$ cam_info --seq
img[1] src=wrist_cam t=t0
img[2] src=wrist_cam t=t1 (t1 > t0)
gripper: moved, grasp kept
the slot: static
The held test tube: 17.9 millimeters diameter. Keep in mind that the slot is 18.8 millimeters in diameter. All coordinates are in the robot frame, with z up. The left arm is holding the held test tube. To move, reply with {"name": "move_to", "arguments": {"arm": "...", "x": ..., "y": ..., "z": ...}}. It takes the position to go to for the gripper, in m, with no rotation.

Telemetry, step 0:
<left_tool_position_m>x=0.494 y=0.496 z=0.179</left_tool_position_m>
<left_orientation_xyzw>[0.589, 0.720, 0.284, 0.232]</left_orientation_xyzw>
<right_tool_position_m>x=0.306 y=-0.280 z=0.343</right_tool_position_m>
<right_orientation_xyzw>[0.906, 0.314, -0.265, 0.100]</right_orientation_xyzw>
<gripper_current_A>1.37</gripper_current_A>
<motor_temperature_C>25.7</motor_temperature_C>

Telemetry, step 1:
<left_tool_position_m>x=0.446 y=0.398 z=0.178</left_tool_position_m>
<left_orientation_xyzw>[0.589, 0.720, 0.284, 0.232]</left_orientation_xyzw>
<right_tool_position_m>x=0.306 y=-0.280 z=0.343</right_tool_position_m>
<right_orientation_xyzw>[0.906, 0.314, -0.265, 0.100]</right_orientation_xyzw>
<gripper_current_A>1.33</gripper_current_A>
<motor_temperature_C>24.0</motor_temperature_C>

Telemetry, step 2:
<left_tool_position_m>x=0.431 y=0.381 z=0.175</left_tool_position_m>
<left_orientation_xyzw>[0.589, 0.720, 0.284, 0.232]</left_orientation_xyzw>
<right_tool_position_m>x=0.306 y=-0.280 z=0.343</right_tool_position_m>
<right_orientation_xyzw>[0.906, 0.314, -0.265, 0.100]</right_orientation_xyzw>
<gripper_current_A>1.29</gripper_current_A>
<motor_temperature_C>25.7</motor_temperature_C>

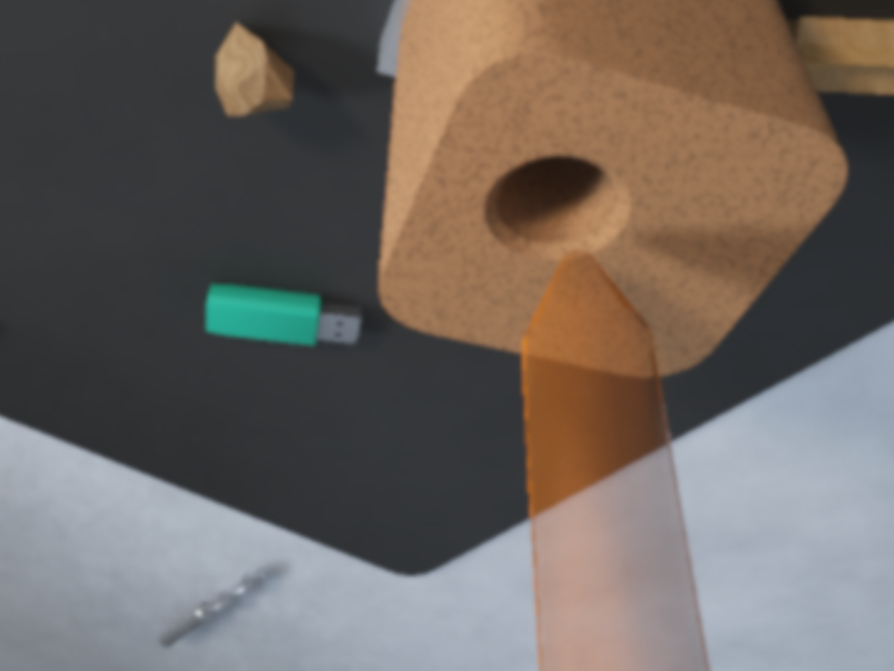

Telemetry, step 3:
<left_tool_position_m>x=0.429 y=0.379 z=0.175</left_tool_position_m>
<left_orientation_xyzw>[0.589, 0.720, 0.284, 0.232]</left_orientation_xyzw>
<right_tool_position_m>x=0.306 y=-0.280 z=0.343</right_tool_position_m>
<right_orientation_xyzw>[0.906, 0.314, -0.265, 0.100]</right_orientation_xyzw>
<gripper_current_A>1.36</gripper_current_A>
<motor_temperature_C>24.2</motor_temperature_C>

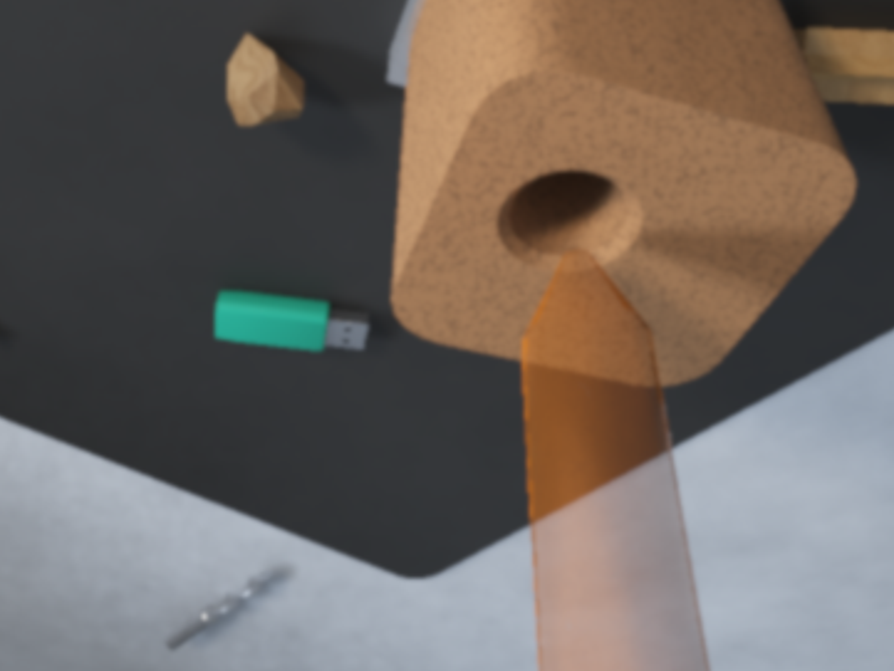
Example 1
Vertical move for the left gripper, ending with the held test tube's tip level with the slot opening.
{"name": "move_to", "arguments": {"arm": "left", "x": 0.429, "y": 0.379, "z": 0.168}}
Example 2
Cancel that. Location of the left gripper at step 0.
x=0.494 y=0.496 z=0.179
